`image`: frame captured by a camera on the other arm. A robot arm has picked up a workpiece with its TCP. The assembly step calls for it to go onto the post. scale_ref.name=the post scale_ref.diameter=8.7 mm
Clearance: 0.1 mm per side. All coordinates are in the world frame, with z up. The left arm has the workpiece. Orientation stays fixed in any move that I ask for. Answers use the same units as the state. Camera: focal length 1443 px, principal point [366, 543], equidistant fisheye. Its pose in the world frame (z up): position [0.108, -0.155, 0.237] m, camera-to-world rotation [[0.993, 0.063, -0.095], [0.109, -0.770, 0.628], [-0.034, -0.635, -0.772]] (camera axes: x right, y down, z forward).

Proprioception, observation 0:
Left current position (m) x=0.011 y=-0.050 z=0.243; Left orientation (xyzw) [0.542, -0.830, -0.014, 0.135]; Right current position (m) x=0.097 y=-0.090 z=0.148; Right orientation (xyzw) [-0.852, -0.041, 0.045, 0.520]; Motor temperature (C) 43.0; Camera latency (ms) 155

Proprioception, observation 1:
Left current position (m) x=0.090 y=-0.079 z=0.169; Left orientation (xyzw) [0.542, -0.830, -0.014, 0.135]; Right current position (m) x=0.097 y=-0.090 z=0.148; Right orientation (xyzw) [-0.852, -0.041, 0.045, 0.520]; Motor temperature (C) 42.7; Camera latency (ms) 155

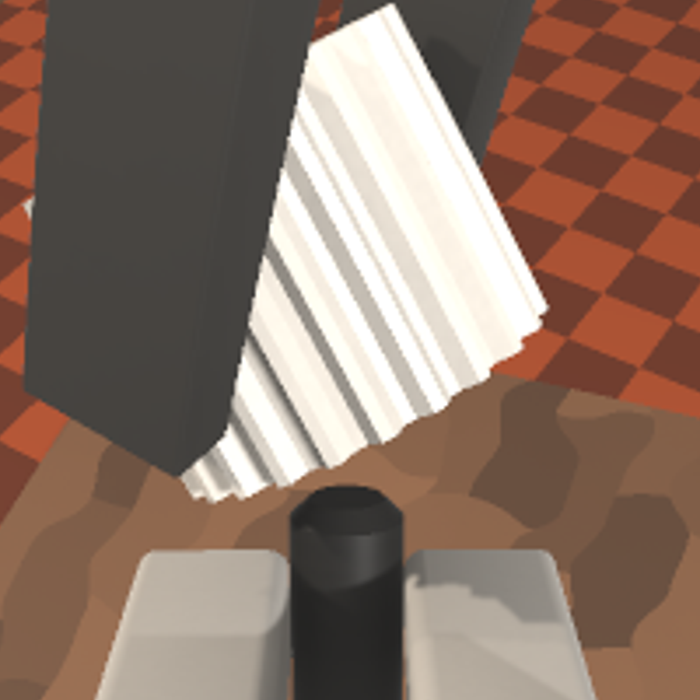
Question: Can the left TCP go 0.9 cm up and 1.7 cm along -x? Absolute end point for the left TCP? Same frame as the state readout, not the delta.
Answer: x=0.073 y=-0.079 z=0.178

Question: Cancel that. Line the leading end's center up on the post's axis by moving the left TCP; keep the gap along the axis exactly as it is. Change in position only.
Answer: x=-0.001 y=0.002 z=-0.001

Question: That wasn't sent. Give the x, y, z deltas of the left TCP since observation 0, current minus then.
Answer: x=0.079 y=-0.029 z=-0.074

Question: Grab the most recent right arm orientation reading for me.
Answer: [-0.852, -0.041, 0.045, 0.520]
